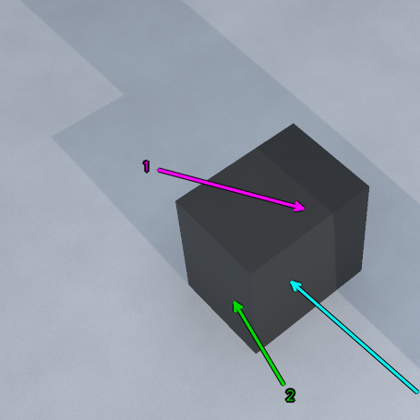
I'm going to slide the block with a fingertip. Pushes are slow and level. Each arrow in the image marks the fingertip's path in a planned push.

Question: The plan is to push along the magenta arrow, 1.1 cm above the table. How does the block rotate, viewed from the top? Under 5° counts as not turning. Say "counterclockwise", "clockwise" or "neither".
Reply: clockwise
